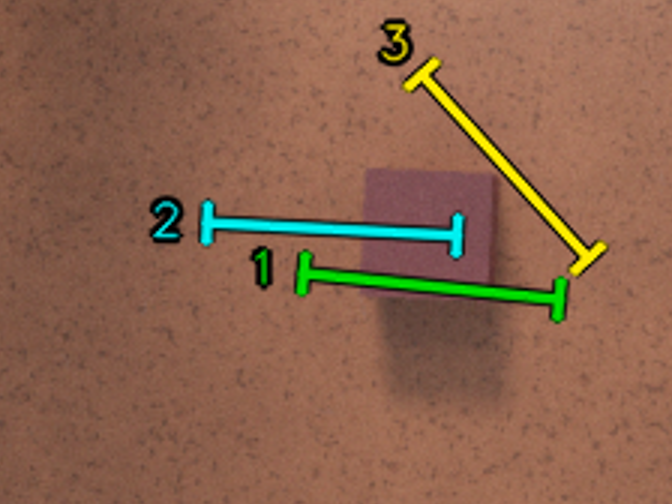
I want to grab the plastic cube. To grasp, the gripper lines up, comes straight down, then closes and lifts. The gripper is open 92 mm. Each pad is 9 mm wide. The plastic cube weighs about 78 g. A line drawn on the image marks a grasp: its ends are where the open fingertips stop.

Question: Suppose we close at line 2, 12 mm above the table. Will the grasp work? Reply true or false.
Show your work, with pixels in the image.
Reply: Open fingertips: (207, 222) and (457, 235)
Way in: a finger hits the plastic cube at (452, 224).
Answer: false
